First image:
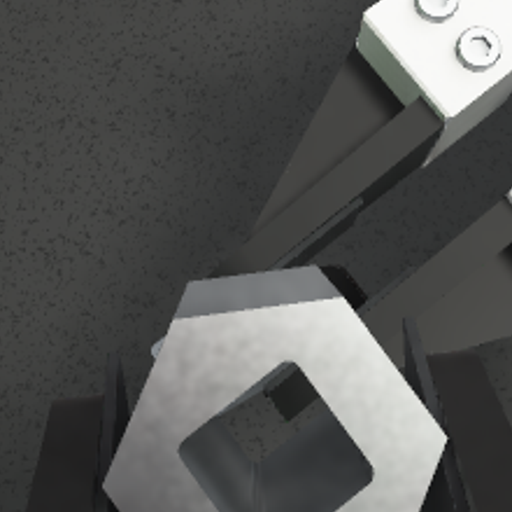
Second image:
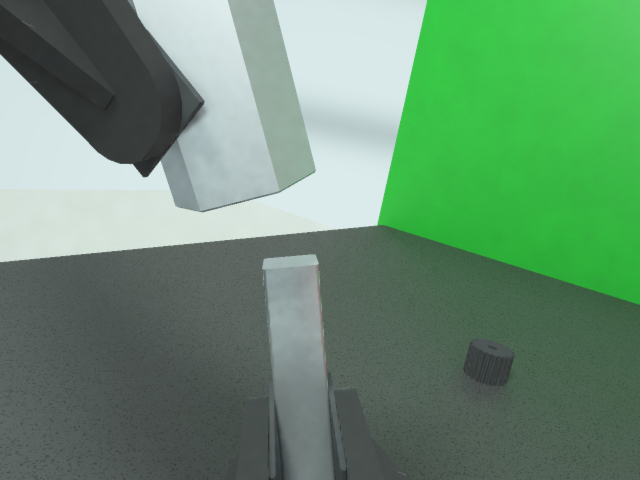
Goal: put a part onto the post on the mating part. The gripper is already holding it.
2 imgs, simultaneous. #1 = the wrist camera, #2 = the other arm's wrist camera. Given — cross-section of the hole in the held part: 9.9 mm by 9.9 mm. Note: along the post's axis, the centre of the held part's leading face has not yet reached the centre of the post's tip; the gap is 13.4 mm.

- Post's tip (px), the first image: [212, 357]
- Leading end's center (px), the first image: [265, 386]
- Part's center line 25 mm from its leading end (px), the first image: [274, 447]
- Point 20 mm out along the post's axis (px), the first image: [162, 376]
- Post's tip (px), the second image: [290, 261]
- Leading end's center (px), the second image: [246, 190]
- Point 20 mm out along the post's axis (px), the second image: [280, 145]
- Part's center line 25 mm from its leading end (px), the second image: [199, 28]
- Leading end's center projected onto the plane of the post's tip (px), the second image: [254, 270]
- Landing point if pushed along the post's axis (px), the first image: [288, 373]
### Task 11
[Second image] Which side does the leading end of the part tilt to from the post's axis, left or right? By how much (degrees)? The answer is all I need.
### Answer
Right, 10°
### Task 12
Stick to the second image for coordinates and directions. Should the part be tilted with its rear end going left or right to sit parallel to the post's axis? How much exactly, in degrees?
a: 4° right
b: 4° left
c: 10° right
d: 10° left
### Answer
c
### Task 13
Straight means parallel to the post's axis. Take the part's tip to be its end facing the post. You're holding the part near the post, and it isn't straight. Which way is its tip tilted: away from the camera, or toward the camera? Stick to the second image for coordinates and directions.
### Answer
away
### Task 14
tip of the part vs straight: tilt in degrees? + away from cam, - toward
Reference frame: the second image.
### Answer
+6°
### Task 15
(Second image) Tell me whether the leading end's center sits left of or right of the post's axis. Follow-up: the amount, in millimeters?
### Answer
Left, 6 mm
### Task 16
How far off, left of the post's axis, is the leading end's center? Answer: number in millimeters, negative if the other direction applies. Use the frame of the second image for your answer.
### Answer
6
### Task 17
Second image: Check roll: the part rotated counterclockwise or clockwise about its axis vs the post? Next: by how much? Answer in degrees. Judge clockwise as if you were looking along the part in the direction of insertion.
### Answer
Clockwise, 2°
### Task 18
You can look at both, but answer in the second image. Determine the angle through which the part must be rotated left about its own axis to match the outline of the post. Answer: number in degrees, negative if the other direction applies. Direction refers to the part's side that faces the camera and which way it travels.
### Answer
-2
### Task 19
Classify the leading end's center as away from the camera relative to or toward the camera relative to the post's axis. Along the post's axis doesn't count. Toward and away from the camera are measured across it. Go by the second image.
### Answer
Toward
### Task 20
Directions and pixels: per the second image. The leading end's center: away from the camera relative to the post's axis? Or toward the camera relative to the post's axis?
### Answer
Toward
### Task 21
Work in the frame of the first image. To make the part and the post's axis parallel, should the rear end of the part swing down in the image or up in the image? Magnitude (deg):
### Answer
Up, 4°
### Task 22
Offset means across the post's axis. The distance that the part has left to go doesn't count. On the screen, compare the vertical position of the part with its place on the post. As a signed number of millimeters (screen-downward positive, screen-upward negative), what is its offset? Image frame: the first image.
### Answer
+1 mm
